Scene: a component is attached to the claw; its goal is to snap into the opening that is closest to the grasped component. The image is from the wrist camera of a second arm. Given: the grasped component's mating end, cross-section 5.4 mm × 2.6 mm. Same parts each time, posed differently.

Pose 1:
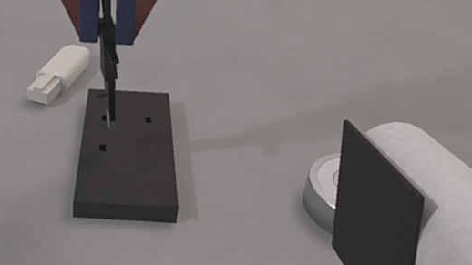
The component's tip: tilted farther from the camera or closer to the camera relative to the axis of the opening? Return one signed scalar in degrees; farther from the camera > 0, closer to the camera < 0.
15.2
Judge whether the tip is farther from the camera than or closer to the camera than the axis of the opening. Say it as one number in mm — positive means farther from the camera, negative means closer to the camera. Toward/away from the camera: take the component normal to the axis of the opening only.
0.2
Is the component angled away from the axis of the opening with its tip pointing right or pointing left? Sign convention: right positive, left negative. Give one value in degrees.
3.5
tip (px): (111, 126)
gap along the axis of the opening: 11.5 mm

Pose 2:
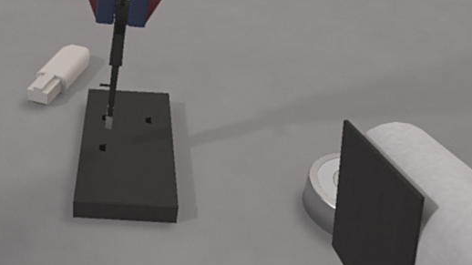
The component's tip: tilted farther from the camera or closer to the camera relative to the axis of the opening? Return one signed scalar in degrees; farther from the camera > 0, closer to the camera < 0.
0.3
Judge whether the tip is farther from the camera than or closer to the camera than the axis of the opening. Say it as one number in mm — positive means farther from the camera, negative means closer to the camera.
0.4
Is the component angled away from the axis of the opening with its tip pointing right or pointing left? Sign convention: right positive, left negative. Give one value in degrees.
-3.2
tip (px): (108, 125)
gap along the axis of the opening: 11.4 mm

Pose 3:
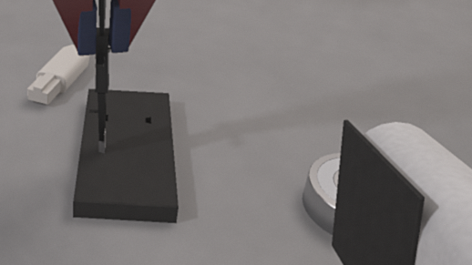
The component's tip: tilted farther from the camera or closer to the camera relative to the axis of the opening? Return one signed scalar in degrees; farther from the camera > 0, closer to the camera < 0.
0.9
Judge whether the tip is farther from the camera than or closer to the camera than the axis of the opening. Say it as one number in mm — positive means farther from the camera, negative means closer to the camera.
-1.7
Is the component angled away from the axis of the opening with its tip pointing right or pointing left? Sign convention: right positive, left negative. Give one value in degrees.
1.8
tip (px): (102, 149)
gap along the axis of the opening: 0.2 mm
